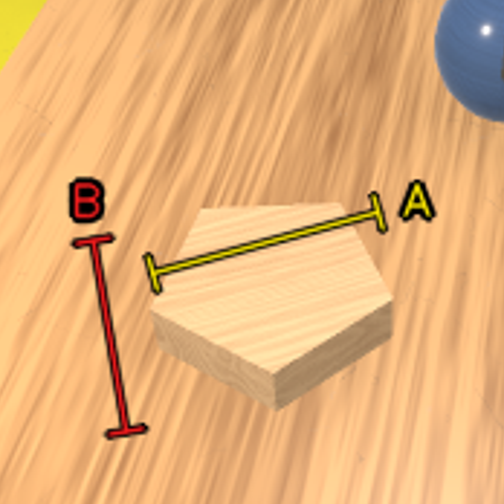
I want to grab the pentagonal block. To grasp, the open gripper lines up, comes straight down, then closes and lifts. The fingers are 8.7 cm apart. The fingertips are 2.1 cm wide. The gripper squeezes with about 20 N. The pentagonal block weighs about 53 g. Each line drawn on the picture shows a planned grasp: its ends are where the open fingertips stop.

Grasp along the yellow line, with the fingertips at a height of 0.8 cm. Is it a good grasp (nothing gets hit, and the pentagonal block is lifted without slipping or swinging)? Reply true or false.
true
